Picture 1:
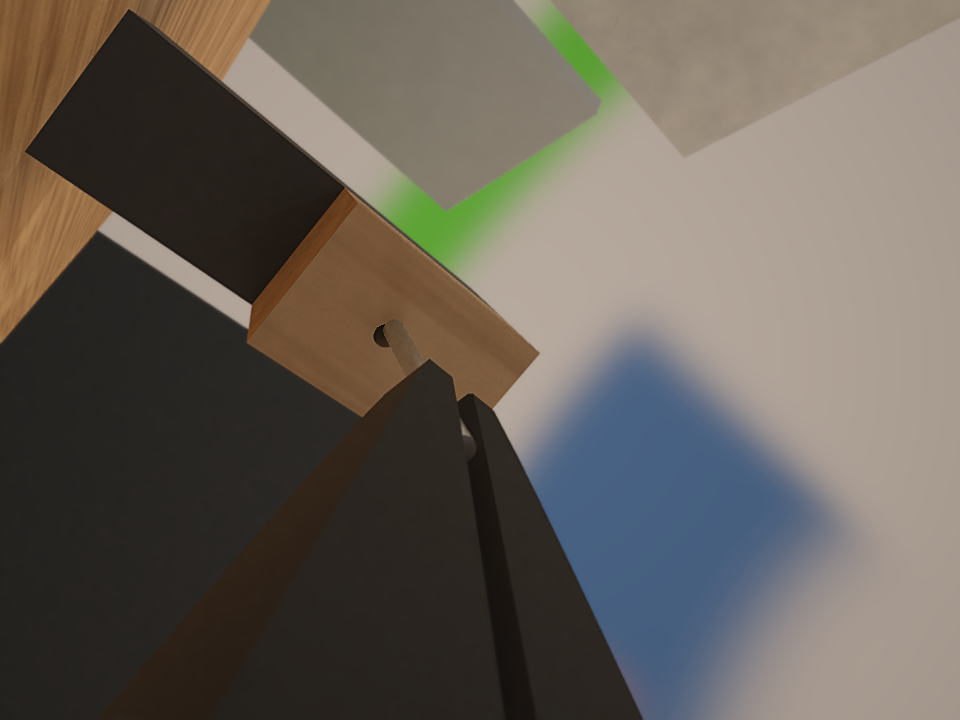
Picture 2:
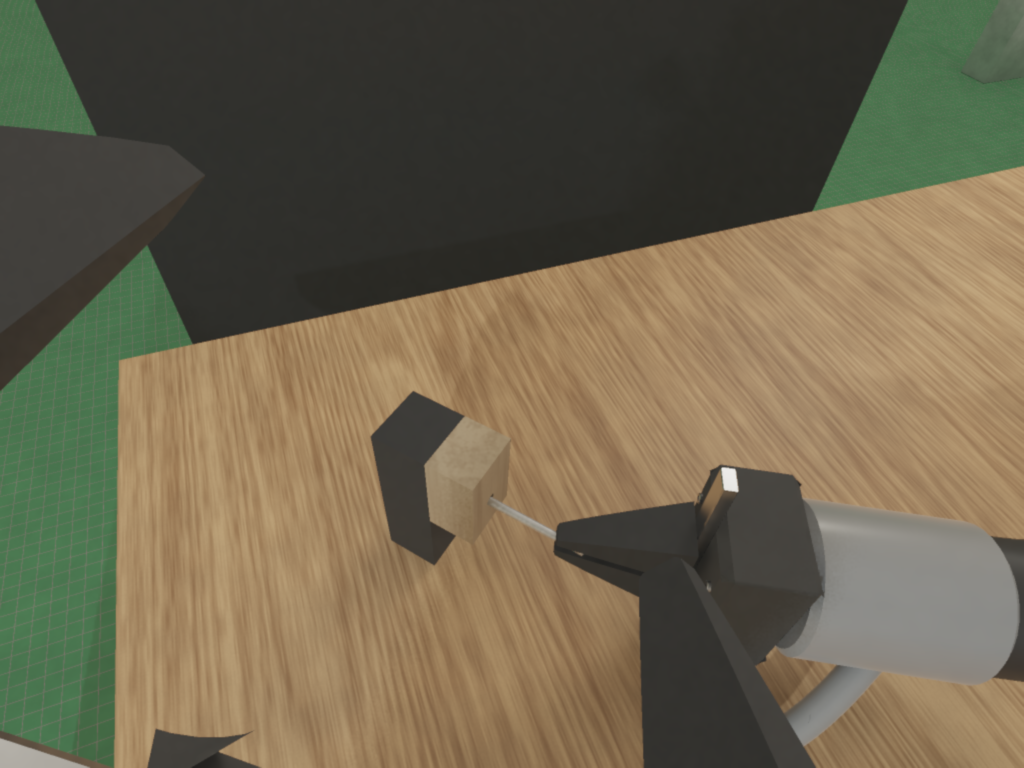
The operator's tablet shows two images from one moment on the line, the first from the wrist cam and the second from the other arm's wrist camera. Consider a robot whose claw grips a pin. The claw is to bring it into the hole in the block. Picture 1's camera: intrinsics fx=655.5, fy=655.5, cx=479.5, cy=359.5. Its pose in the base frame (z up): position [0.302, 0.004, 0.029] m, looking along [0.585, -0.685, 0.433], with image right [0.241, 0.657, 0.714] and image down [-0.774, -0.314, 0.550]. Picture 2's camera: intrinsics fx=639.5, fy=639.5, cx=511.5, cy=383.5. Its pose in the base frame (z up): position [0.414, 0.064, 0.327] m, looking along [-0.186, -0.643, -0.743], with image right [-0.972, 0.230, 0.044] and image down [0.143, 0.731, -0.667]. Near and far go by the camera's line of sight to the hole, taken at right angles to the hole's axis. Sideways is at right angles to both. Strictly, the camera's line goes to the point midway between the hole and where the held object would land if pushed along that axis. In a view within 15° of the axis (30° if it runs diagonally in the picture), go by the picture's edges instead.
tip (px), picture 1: x=393, y=329
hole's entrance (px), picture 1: x=386, y=335
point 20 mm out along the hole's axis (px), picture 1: x=403, y=374
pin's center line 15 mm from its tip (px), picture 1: x=408, y=356
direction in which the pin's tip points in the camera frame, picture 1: [-0.28, -0.34, 0.90]
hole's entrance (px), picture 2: x=491, y=498
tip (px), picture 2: x=489, y=500
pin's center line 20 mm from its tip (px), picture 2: x=526, y=520
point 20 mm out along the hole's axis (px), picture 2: x=528, y=517
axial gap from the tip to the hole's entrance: 0.0002 m
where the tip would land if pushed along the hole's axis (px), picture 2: x=489, y=500
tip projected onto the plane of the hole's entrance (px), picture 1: x=393, y=329
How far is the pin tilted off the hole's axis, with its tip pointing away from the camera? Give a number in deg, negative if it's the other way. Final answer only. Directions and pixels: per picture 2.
0
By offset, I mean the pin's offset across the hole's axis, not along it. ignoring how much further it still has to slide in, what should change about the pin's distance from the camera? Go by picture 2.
make it farther
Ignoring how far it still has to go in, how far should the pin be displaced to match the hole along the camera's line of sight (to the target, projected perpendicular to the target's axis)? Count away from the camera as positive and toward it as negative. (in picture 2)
+1.2 mm
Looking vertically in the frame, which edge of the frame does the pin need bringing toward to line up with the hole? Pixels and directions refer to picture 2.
The top edge
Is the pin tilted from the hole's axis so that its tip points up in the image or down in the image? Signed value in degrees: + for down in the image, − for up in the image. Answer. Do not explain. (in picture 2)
0
